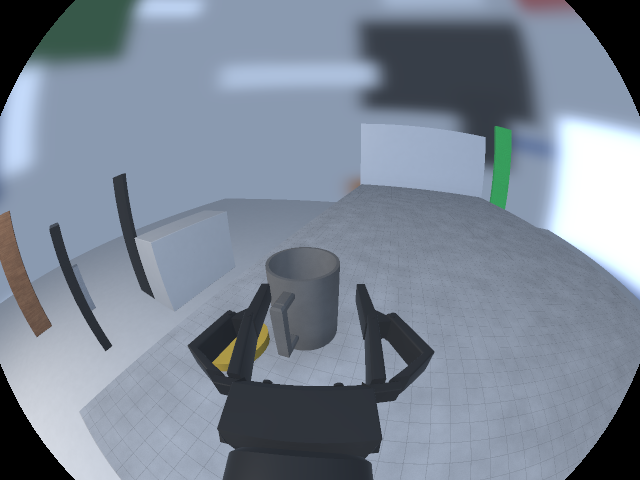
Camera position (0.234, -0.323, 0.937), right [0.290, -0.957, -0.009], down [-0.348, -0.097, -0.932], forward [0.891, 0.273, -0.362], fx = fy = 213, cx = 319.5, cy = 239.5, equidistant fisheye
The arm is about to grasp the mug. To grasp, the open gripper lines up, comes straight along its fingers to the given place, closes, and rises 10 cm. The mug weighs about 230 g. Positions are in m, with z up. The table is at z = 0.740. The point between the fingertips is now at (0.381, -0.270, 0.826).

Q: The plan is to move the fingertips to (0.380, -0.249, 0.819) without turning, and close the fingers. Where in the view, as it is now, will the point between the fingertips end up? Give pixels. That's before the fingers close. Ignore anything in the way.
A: (290, 295)

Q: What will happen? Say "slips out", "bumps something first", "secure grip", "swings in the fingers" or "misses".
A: secure grip

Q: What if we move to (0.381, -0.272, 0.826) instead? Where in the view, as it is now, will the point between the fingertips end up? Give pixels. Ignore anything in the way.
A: (314, 293)

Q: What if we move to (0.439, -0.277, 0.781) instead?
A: (334, 297)

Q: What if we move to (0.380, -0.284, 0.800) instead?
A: (327, 318)

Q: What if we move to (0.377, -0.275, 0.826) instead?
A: (315, 296)
